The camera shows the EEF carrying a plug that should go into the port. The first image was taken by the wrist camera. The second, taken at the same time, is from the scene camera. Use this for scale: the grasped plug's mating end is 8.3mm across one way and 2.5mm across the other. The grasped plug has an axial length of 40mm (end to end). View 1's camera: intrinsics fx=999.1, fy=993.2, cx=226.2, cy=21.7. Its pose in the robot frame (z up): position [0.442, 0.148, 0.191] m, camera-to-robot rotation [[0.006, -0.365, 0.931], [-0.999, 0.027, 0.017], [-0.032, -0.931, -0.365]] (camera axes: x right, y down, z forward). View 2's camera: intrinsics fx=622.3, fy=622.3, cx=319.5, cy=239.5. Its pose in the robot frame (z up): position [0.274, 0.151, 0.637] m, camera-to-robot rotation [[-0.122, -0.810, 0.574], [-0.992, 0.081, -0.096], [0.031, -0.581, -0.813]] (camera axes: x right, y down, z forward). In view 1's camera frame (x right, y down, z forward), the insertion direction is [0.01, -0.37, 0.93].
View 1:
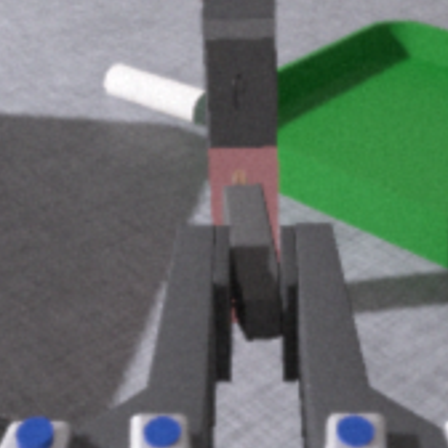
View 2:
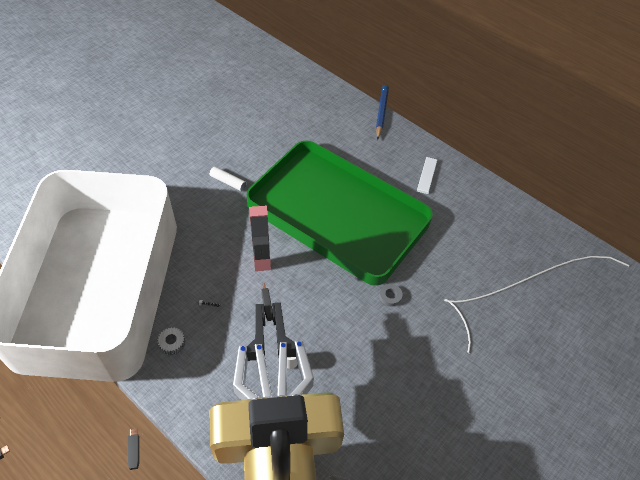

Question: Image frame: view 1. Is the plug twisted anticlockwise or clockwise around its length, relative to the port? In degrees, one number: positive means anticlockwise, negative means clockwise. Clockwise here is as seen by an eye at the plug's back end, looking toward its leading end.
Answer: 0

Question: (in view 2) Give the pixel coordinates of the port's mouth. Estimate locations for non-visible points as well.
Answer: (261, 252)

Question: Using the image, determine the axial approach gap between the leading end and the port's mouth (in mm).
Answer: 40.1

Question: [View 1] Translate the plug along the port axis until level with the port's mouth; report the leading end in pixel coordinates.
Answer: (238, 97)

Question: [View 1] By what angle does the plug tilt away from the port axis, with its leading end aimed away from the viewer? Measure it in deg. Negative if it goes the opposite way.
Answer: 0

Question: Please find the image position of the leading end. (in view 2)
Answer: (263, 285)

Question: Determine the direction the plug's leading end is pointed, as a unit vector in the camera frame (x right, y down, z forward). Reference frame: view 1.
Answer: [-0.08, -0.36, 0.93]

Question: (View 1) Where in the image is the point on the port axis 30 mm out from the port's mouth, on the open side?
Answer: (240, 156)

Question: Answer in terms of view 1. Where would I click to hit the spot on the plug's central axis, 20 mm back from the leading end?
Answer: (249, 247)

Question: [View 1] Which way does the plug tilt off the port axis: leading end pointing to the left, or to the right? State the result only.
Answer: left

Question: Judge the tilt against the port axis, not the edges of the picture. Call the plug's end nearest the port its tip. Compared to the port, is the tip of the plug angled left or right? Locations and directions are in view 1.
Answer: Left.

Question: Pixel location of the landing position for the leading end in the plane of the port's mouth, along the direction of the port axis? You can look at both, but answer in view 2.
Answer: (261, 252)

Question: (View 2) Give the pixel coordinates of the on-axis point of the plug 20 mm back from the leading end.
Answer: (266, 301)

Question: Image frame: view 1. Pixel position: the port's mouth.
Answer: (239, 92)

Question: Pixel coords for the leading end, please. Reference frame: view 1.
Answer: (239, 188)

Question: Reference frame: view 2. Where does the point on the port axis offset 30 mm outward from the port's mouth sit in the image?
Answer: (263, 276)

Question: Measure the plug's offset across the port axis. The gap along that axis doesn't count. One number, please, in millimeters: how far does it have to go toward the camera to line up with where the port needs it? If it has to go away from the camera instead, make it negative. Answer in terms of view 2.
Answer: +1.2 mm
